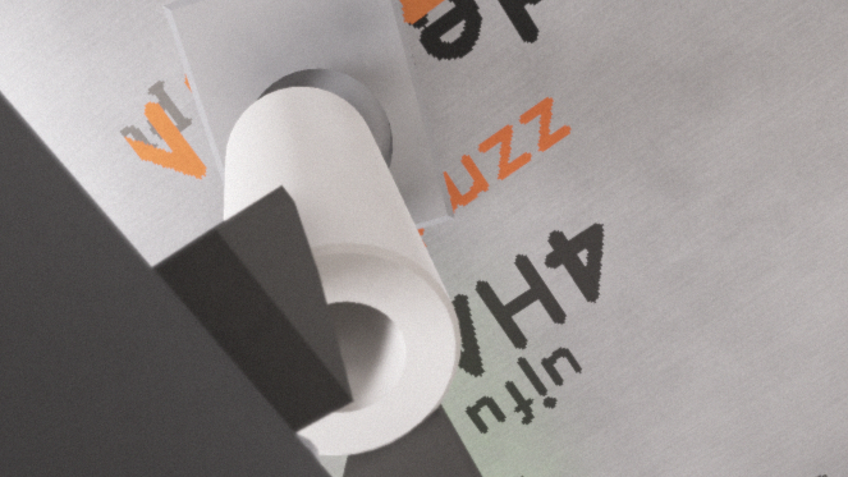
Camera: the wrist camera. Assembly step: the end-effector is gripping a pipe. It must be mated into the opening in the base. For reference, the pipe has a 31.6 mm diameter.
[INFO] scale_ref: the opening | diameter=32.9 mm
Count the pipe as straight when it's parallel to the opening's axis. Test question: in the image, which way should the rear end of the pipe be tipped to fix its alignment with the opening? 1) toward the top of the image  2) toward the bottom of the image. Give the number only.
1
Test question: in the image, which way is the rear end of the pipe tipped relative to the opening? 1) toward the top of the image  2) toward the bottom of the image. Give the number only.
2
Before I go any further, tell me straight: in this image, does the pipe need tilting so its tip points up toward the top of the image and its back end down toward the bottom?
No
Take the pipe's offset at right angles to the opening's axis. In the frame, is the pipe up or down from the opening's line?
It's down from the line in the frame.
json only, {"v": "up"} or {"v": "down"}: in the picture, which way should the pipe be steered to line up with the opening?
{"v": "up"}
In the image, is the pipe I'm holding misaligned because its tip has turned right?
No
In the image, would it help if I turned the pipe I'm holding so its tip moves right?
Yes
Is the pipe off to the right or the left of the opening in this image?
The left
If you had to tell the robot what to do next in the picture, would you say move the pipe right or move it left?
I'd say move it right.
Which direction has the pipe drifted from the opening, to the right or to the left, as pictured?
It has drifted to the left.
